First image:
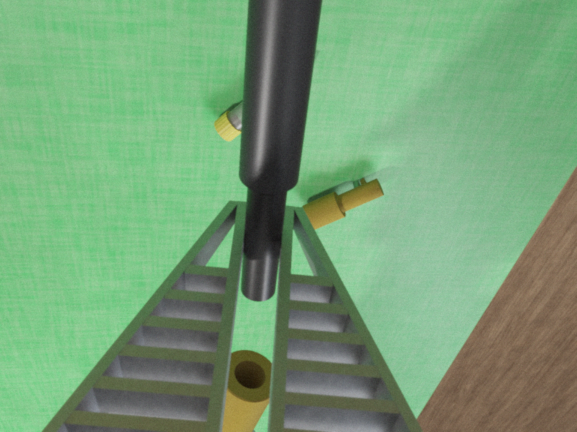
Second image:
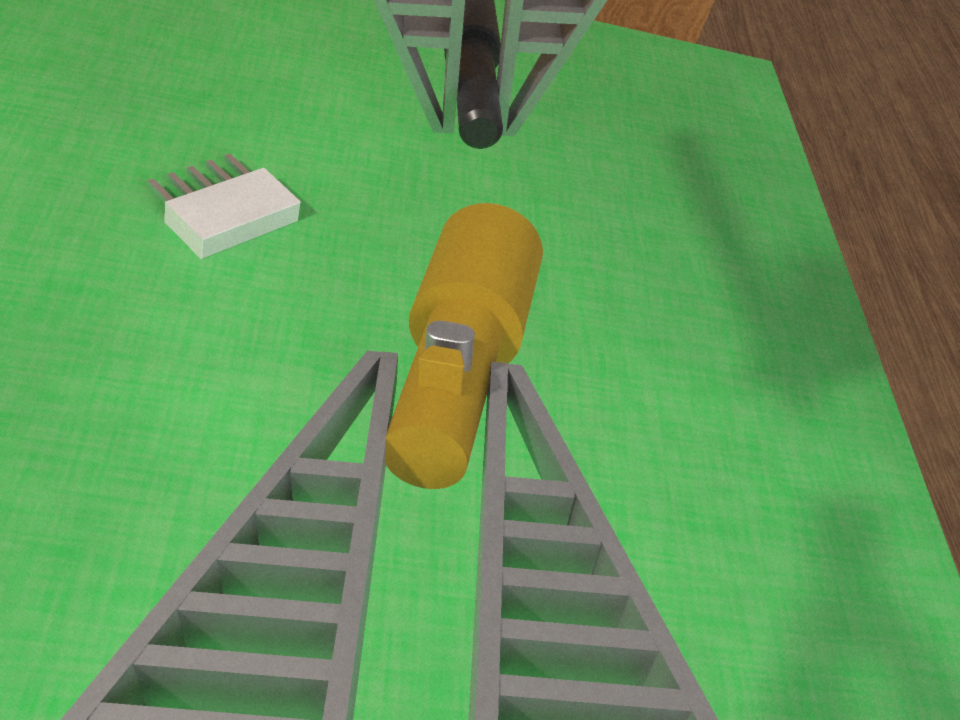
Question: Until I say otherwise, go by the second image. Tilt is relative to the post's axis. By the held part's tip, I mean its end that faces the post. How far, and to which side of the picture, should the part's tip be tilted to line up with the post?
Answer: 13° to the left
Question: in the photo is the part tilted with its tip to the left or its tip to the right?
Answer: right
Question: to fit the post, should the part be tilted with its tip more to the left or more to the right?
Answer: left
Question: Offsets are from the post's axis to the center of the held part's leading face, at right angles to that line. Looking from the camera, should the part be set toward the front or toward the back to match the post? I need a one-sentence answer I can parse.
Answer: It should be set toward the front.
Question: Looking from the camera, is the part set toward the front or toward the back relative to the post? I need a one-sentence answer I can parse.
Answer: It is set toward the back.
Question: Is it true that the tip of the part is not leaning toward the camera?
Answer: Yes
